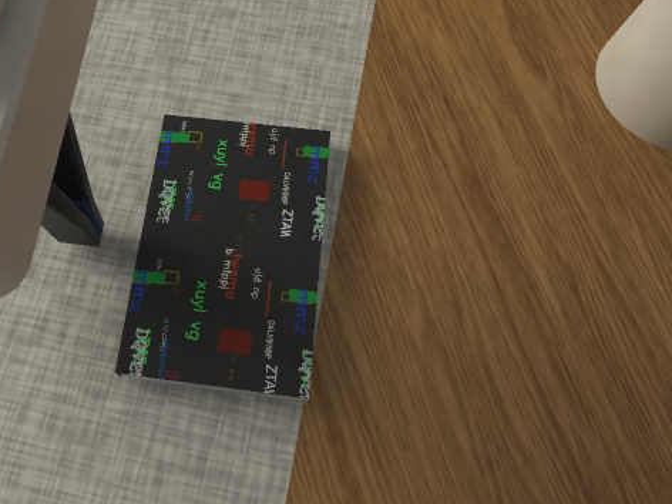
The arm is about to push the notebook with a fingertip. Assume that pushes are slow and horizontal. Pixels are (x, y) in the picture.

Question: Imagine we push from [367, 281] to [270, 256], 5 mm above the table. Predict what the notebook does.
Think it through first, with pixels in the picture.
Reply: In the picture, it goes mostly left.
The center of mass is at [230, 247].
The push's line passes through the center of mass.
Pushing left, through the center of mass, slides it with almost no turn.
Answer: It slides along with almost no turn.
